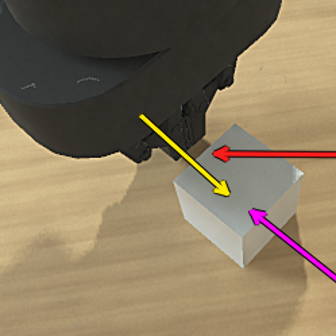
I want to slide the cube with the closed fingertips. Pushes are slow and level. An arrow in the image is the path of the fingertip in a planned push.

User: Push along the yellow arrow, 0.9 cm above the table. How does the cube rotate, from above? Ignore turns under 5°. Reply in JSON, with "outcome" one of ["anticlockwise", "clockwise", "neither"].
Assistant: {"outcome": "neither"}
